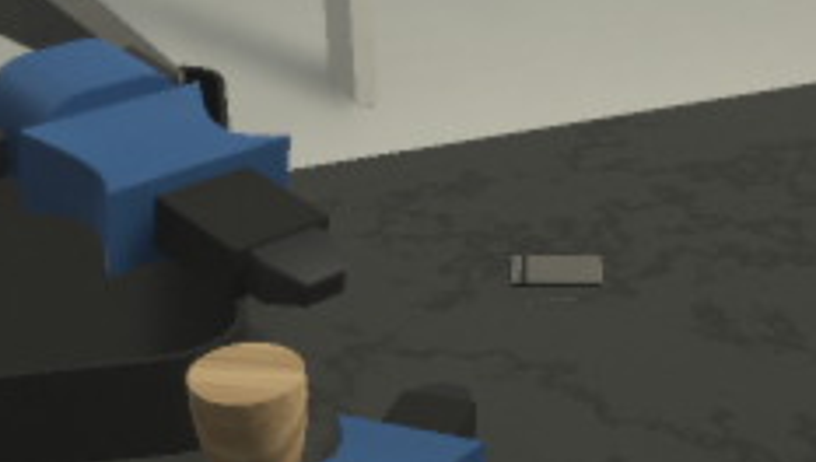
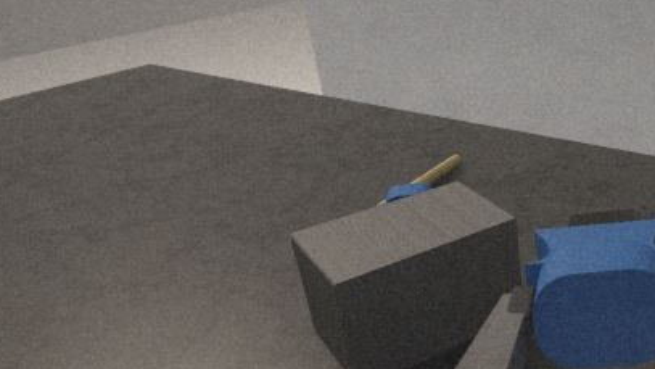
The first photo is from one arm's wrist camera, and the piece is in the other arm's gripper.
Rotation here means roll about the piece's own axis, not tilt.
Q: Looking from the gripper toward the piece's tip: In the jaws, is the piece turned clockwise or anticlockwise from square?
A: anticlockwise
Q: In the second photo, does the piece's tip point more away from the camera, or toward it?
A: away
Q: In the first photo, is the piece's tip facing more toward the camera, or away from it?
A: toward
